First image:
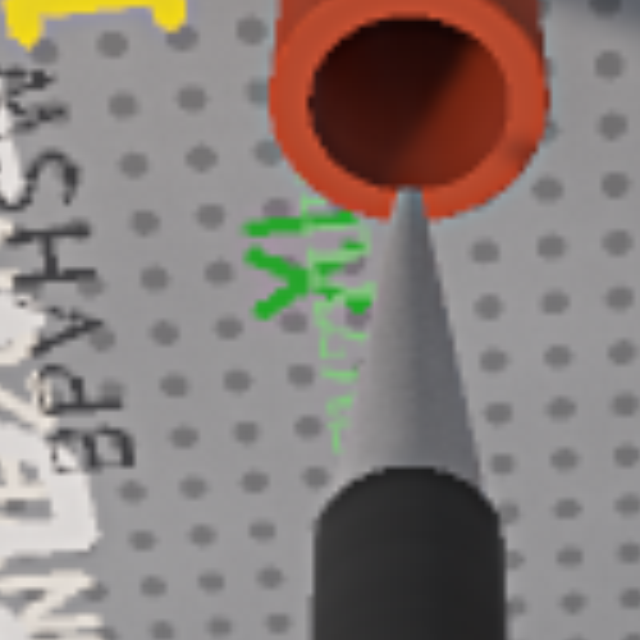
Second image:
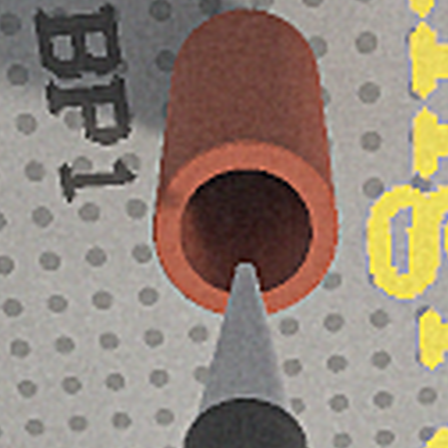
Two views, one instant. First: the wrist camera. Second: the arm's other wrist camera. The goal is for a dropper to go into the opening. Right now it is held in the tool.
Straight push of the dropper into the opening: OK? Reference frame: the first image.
Yes. It's lined up and straight, so guide it straight in.
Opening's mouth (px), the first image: (409, 105)
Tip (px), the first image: (409, 199)
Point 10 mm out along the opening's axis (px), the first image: (409, 159)
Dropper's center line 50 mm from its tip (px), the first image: (409, 580)
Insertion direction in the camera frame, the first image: [0.00, -0.69, 0.72]
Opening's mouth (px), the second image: (245, 233)
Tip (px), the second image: (245, 270)
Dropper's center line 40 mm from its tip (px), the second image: (245, 425)
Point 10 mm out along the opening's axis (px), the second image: (245, 263)
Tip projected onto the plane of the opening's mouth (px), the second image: (245, 225)
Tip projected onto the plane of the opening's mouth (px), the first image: (409, 115)
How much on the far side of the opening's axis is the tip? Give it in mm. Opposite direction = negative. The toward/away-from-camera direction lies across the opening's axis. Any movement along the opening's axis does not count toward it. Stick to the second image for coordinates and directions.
-1
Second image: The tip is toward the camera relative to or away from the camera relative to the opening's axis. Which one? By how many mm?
Toward, 1 mm
